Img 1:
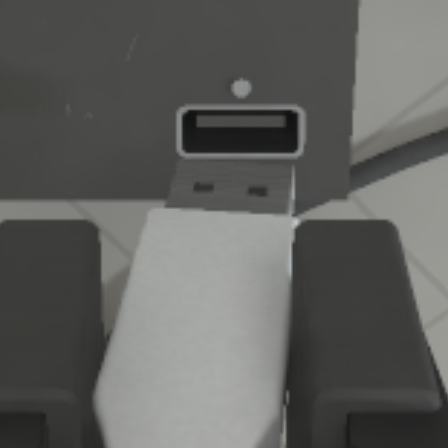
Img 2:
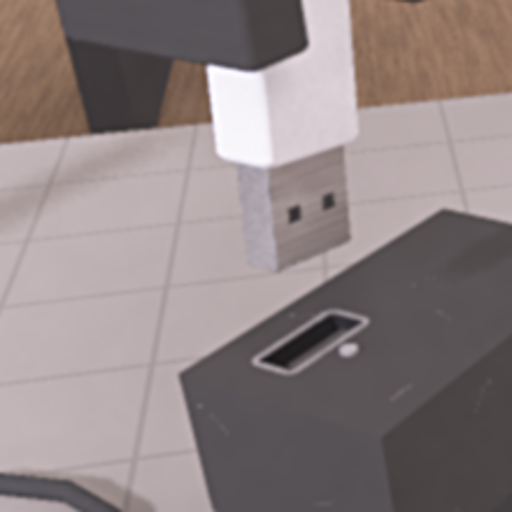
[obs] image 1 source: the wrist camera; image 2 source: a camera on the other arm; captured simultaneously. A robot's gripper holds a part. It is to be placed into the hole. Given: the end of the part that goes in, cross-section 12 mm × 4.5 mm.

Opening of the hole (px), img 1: (240, 131)
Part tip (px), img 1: (235, 180)
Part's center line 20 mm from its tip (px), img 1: (214, 290)
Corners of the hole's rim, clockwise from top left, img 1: (182, 110), (299, 110), (298, 153), (182, 153)
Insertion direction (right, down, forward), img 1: [0.00, -0.44, 0.90]
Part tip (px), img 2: (300, 253)
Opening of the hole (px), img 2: (312, 341)
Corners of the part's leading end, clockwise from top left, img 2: (245, 265), (322, 234), (352, 241), (277, 273)
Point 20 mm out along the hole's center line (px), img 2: (281, 180)
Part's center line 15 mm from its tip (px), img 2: (288, 120)
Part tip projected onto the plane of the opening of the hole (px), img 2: (316, 337)
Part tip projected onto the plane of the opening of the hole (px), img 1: (233, 132)

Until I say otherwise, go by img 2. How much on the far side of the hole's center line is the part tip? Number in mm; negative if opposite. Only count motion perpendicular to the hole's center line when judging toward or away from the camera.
0.6

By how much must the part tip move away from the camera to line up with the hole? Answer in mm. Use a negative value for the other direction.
-0.6

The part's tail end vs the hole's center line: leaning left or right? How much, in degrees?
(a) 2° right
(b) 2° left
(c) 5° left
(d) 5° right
d

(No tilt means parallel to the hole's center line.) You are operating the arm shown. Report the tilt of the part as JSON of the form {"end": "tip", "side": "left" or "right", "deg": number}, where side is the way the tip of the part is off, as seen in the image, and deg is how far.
{"end": "tip", "side": "left", "deg": 5}

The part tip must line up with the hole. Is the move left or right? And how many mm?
Left, 0.6 mm

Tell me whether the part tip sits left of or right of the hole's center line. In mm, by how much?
Right, 0.6 mm

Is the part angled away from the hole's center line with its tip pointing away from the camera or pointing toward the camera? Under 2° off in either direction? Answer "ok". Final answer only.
Toward

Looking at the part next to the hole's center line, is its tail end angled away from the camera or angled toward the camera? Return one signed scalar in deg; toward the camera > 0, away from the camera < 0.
-5
